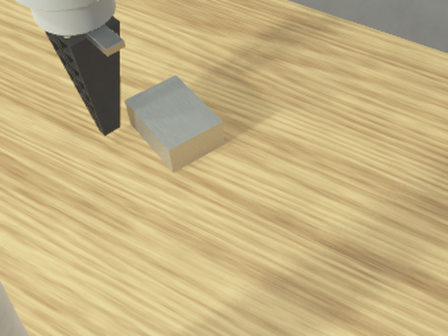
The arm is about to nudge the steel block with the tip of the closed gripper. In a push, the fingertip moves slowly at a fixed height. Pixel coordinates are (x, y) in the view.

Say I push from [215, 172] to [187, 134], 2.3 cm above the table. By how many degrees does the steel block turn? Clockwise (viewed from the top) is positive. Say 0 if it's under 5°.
0

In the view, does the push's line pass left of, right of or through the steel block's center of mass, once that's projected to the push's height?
Through it

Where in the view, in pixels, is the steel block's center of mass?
[174, 122]

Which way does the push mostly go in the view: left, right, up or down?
up
